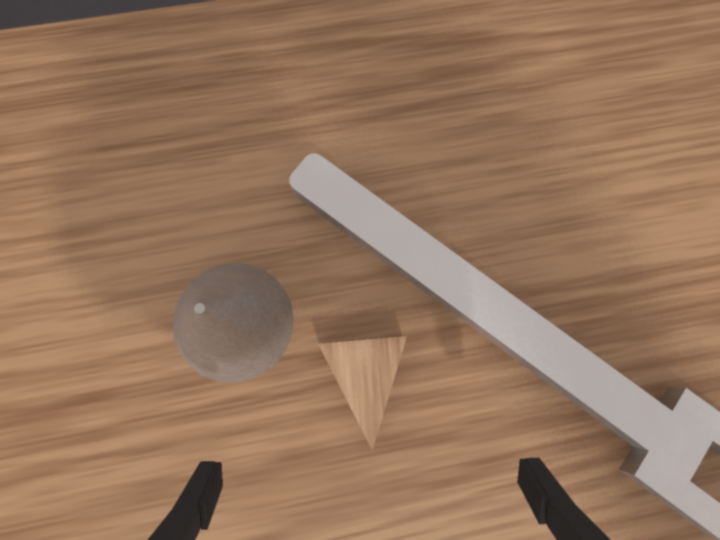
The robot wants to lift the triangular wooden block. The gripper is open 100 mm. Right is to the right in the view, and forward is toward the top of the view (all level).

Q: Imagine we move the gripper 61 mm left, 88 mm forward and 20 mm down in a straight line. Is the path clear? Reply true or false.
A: true
